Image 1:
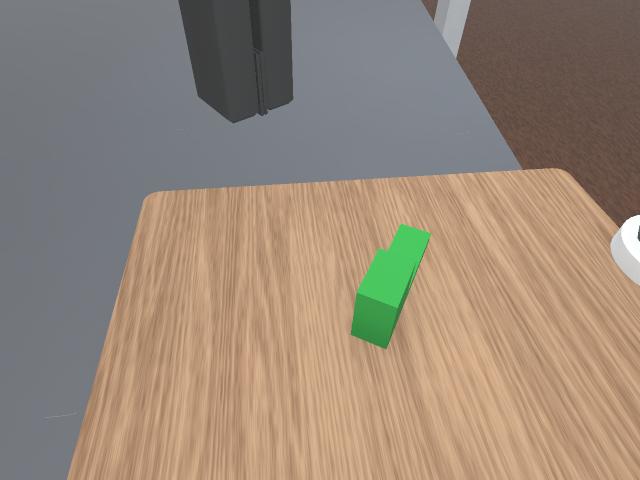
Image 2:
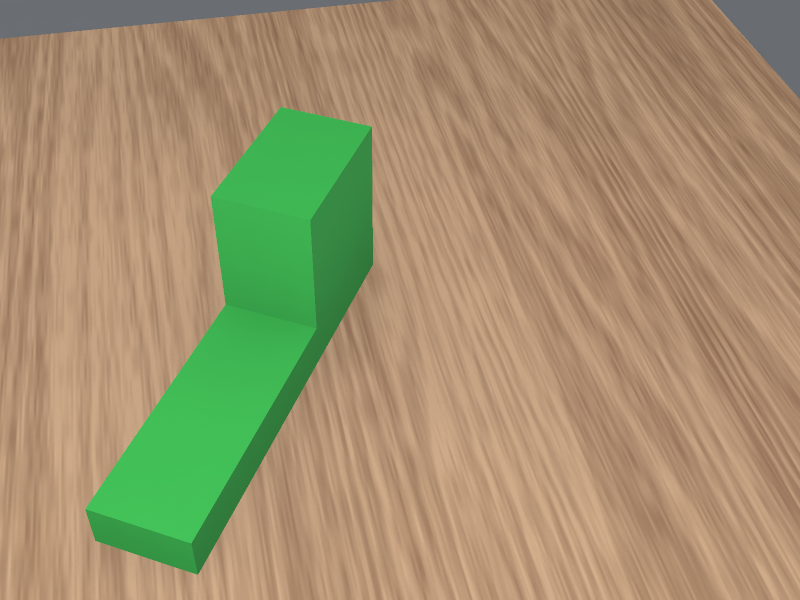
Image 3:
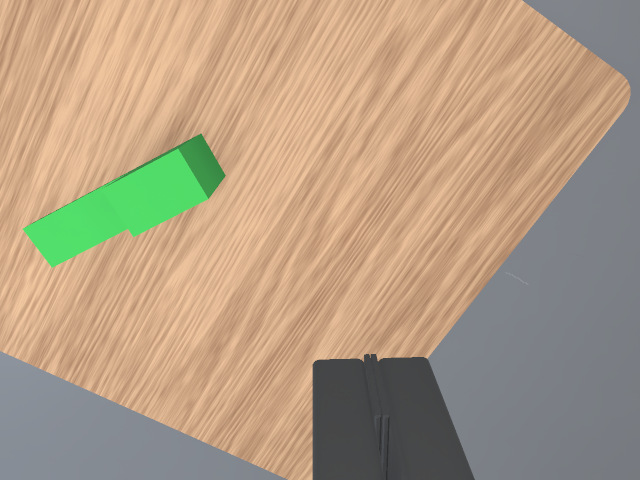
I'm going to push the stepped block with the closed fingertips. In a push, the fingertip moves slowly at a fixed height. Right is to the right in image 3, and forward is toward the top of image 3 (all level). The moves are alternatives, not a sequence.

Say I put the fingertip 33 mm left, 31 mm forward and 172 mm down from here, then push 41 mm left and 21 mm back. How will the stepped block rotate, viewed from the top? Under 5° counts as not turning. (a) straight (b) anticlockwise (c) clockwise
a

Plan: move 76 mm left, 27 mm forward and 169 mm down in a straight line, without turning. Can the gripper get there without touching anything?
No.

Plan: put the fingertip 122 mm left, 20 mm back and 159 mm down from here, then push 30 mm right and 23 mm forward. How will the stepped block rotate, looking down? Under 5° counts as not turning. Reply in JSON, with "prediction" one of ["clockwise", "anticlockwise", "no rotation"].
{"prediction": "no rotation"}
